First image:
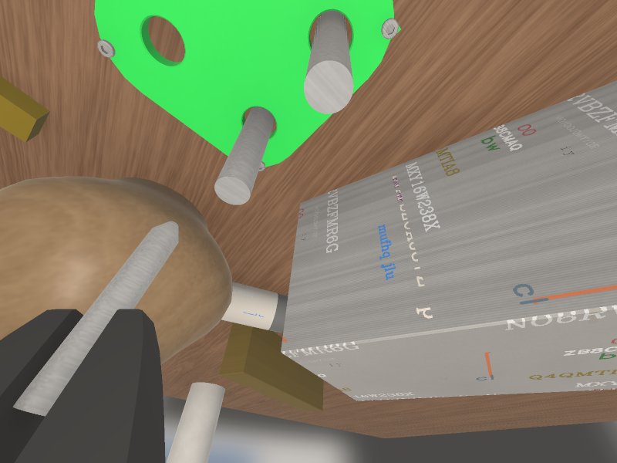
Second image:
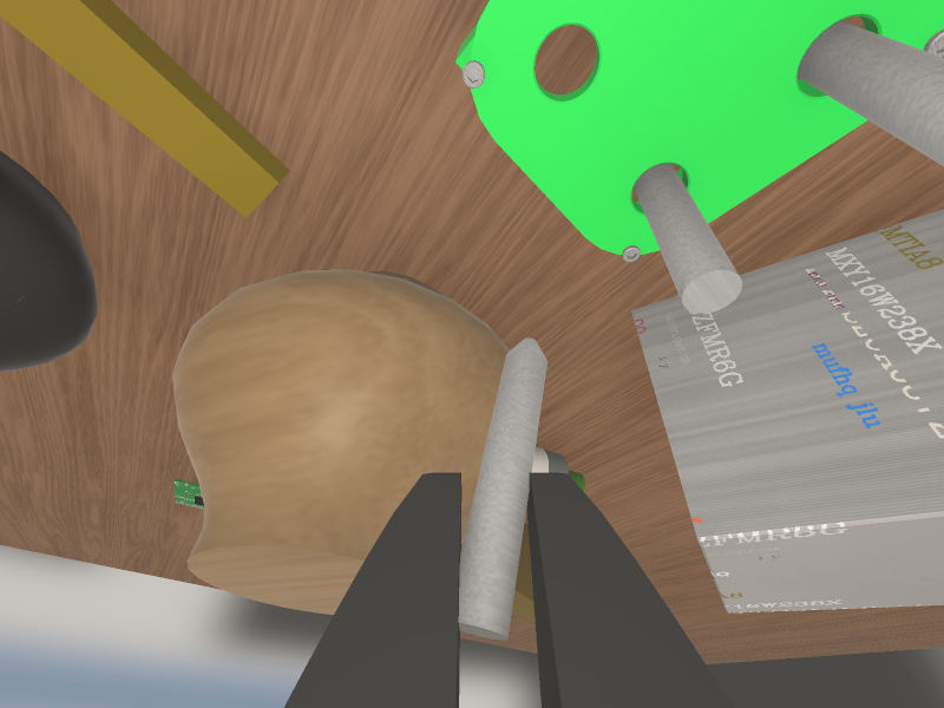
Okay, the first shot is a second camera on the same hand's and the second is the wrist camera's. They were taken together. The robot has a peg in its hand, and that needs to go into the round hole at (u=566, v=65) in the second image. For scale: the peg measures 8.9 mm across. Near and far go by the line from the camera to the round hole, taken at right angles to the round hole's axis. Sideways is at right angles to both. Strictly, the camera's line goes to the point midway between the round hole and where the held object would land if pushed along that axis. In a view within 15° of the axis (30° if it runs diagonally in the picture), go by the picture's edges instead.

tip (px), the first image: (173,224)
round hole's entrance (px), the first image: (163,43)
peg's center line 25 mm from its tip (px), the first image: (127,288)
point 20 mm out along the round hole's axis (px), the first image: (126,65)
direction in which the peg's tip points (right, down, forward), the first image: [0.22, -0.76, 0.62]
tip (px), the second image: (529,343)
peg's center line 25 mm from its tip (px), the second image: (511,441)
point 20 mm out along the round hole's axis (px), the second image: (578,100)
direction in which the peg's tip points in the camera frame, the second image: [0.22, -0.76, 0.62]
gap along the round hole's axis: 27.3 mm
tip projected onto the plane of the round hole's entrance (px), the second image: (526,270)
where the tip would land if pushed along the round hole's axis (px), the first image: (200,176)
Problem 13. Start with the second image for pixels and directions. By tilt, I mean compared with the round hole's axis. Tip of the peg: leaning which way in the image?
Right
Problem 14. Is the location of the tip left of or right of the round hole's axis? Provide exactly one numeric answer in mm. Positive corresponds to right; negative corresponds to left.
-13.0
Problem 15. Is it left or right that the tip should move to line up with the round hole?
right
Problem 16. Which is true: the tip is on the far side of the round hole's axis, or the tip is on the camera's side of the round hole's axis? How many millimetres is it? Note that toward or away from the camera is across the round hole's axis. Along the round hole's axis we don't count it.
43.1 mm to the far side
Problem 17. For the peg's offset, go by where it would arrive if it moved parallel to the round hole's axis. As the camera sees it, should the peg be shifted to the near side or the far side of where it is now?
the near side
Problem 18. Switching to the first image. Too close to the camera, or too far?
Too far.
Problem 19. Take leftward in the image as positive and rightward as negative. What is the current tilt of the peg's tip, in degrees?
-4°
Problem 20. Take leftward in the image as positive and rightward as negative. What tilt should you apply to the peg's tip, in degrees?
4°
